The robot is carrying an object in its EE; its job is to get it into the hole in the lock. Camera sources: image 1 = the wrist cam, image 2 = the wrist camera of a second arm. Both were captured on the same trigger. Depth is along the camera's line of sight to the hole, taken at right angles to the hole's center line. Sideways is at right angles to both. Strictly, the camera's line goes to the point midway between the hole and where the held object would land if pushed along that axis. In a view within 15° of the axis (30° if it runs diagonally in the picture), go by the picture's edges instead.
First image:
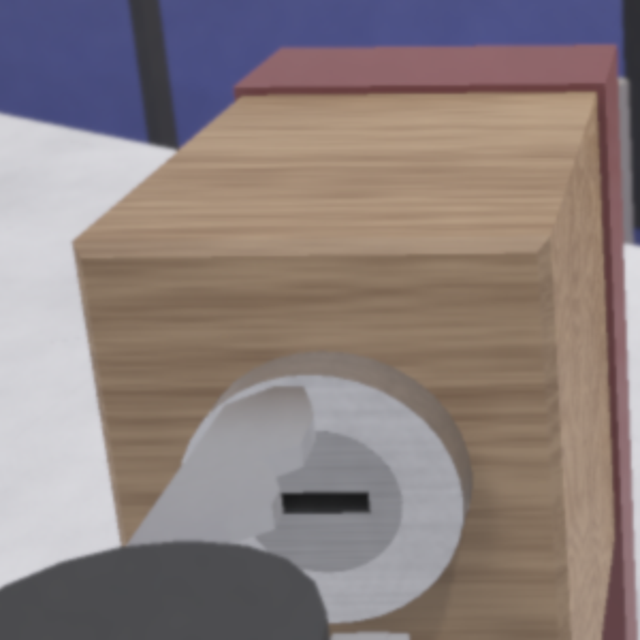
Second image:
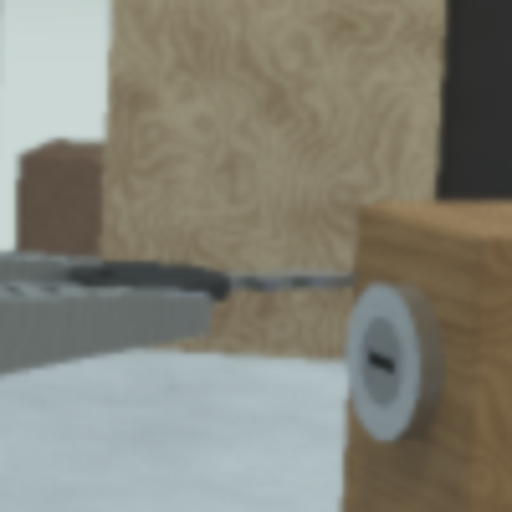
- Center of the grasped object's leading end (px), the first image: (289, 397)
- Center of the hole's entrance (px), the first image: (321, 502)
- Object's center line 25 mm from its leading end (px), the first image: (175, 583)
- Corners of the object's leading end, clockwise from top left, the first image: (272, 386), (303, 386), (306, 407), (275, 408)
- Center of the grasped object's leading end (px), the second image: (353, 278)
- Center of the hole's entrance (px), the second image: (381, 362)
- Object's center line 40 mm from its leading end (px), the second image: (114, 284)
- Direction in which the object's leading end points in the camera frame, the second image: [0.91, 0.00, 0.43]
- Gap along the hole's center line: 6.0 mm
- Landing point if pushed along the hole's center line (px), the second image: (387, 278)
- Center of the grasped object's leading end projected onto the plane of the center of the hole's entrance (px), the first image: (310, 363)
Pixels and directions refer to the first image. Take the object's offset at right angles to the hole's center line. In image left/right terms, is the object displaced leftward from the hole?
Yes
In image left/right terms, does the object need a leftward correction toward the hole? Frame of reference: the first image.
No
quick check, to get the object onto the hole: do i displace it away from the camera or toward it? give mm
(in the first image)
away from the camera, 11.9 mm
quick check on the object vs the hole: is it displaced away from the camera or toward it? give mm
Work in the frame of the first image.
toward the camera, 11.9 mm
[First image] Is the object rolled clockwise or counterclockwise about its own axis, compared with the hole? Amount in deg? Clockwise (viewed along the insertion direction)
0°
